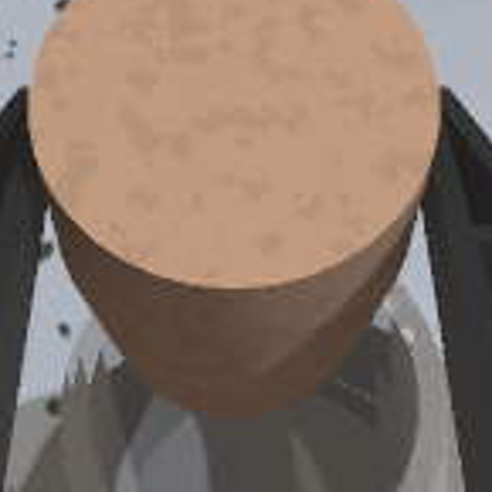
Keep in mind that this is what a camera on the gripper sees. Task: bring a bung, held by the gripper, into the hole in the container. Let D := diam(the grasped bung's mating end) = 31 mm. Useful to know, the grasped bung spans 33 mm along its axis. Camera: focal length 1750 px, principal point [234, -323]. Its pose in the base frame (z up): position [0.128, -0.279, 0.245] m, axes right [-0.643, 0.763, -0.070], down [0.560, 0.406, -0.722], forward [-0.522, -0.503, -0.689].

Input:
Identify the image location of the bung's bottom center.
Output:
[234, 288]

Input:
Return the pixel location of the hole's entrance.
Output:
[252, 398]

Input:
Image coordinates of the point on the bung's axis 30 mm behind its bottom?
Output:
[234, 112]

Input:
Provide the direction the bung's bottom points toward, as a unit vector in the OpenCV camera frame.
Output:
[0.00, 0.72, 0.70]

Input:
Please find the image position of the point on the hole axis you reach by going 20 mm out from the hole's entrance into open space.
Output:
[238, 298]

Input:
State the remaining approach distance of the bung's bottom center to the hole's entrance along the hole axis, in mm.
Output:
11.8 mm

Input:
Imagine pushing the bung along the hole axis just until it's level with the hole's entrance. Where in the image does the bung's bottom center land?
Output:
[242, 347]

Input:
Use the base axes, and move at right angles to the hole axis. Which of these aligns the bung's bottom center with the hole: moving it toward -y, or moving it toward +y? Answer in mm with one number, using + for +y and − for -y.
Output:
4.1

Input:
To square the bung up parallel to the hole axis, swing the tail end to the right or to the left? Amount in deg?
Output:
Left, 4°

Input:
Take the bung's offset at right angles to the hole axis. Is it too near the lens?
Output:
No

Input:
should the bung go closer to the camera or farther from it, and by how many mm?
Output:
closer to the camera, 5.2 mm

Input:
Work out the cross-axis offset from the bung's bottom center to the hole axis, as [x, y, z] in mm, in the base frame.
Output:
[3.3, 4.1, 0.0]

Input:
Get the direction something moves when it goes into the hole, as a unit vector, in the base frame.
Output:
[0.00, 0.00, -1.00]

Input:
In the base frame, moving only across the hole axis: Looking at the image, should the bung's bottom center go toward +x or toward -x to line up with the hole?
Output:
+x

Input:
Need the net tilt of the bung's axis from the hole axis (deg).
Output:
4°
